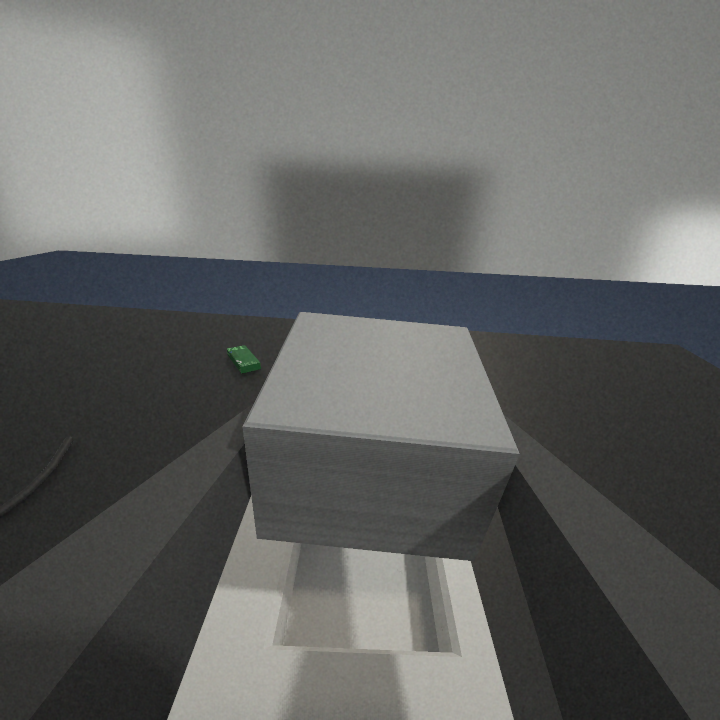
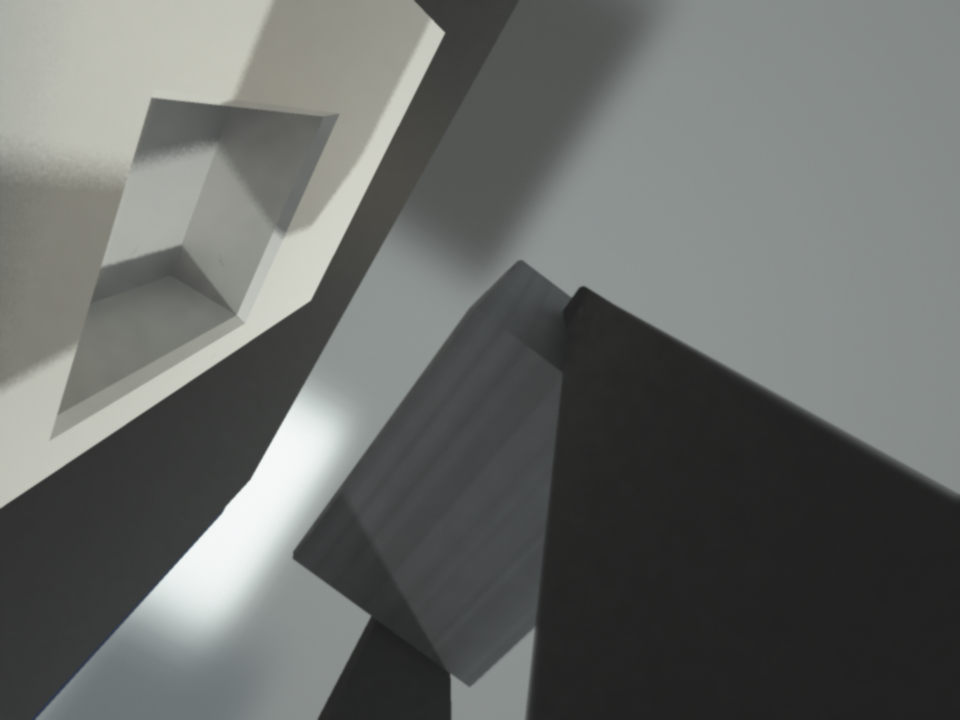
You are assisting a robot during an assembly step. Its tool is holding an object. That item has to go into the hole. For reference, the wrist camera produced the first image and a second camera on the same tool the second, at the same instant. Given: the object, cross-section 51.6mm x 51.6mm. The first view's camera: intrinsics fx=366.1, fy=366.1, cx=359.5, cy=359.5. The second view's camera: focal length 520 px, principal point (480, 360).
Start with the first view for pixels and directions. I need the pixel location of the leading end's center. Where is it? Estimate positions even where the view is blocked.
(369, 467)
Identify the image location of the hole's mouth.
(363, 560)
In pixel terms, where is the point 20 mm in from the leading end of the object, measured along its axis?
(375, 415)
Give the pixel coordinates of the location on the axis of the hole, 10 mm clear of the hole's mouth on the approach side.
(364, 541)
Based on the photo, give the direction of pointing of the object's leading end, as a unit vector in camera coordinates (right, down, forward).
[-0.07, 0.85, 0.53]
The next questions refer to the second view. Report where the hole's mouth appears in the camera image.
(217, 251)
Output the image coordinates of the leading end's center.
(422, 384)
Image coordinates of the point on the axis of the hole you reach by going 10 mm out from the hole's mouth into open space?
(265, 281)
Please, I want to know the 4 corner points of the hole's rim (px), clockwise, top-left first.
(160, 106), (332, 122), (243, 319), (63, 425)
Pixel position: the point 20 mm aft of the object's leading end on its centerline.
(506, 447)
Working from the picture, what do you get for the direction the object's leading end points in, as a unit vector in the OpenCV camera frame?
[-0.80, -0.60, -0.03]
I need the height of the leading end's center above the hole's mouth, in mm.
44
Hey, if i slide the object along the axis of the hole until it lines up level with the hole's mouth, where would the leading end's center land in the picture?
(210, 254)
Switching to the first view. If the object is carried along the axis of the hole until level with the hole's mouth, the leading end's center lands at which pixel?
(363, 566)
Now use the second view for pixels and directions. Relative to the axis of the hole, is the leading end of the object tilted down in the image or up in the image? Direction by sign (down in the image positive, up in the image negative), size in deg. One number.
-5.1
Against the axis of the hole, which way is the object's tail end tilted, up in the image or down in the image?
down
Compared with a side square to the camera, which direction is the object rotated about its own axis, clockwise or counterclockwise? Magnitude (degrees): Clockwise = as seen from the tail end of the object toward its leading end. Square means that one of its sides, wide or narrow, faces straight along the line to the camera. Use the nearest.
26.4 degrees counterclockwise
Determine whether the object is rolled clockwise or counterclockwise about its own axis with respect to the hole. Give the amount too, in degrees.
2.2 degrees clockwise
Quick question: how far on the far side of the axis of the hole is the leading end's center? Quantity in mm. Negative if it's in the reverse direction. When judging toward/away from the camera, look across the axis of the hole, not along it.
-2
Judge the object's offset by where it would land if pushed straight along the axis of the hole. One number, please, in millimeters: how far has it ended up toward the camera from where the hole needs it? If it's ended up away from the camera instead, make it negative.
+2 mm
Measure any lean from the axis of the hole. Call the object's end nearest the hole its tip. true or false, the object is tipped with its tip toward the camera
false
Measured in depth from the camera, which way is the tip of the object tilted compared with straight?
Away from the camera
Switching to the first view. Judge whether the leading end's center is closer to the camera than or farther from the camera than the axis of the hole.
closer
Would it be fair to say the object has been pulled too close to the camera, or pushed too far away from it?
pulled
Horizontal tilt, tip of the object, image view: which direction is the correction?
Right
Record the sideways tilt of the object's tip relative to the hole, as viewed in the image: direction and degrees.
Left, 2.7°
